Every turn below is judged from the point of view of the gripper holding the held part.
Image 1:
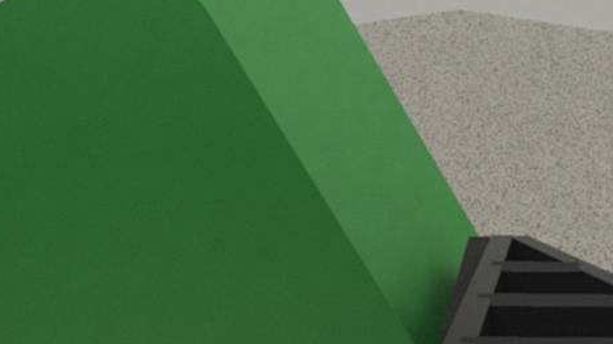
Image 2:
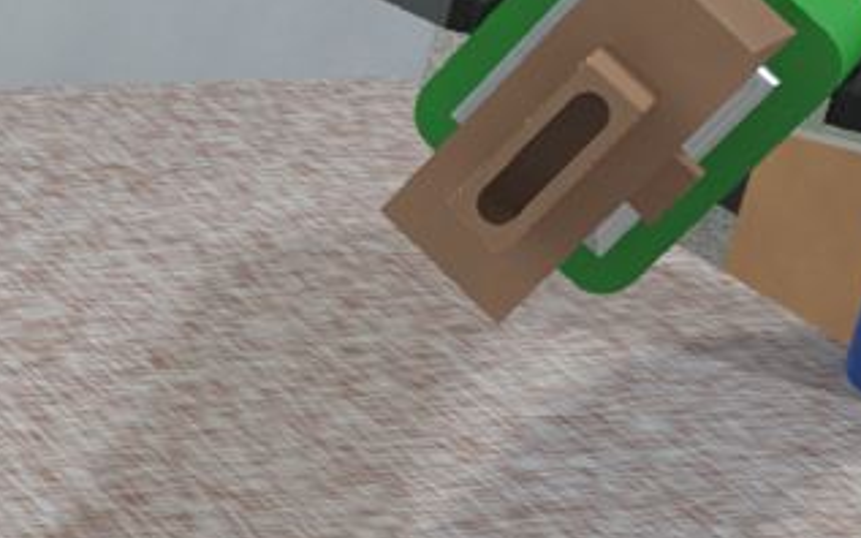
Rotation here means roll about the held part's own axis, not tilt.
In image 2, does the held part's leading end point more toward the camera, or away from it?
toward
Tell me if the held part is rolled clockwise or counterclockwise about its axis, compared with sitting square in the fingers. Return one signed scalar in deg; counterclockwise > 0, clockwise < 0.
29
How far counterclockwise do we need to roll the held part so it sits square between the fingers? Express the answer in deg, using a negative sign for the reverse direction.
-29
